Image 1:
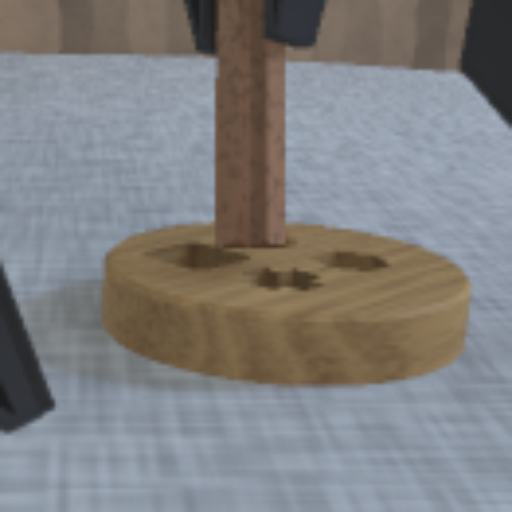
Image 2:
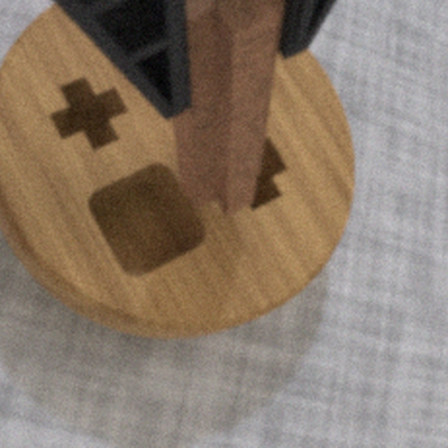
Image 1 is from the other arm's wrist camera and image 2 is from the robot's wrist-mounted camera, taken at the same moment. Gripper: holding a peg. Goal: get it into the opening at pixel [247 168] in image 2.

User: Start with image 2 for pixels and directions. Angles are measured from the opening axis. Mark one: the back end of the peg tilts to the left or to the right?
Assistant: left
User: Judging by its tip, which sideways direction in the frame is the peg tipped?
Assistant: Right
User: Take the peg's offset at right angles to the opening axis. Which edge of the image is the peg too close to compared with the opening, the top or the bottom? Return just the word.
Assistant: bottom
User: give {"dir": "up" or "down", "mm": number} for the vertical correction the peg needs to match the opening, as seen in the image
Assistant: {"dir": "up", "mm": 6.1}
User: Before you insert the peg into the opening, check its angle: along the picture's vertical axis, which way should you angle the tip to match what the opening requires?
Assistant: Up
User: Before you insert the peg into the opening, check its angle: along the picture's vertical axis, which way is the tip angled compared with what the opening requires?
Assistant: Down
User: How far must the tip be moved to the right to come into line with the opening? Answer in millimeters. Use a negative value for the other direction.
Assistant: 9.0
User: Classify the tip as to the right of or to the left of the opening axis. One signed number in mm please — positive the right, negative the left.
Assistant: -9.0
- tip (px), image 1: (249, 245)
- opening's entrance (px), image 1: (283, 278)
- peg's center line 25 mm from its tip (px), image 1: (250, 146)
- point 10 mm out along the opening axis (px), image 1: (286, 239)
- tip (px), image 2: (220, 180)
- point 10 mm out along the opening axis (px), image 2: (263, 153)
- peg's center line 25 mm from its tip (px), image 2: (221, 129)
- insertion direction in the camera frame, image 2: [-0.31, 0.30, 0.90]
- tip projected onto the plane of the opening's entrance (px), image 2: (212, 188)
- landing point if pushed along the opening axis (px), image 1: (247, 269)
